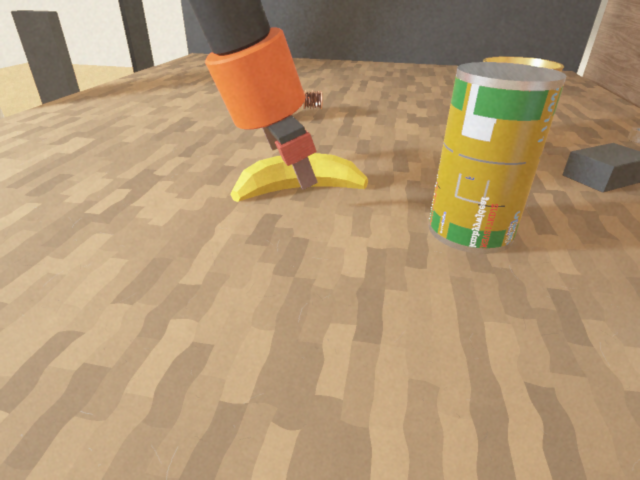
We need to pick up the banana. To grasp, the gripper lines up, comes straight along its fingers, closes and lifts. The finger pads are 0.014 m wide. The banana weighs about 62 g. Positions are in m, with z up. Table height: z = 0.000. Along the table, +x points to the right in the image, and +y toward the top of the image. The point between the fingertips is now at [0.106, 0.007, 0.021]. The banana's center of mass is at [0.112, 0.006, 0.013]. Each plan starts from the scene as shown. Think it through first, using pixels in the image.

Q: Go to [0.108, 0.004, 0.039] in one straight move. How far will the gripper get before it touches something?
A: Path of the gripper's tip: [292, 165] to [294, 147]
Height above the table: 0.021 m to 0.039 m
Nothing is in the way.
Answer: All the way

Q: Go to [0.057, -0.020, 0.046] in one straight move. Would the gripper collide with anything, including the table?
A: Path of the gripper's tip: [292, 165] to [233, 149]
Height above the table: 0.021 m to 0.046 m
Nothing is in the way.
Answer: No
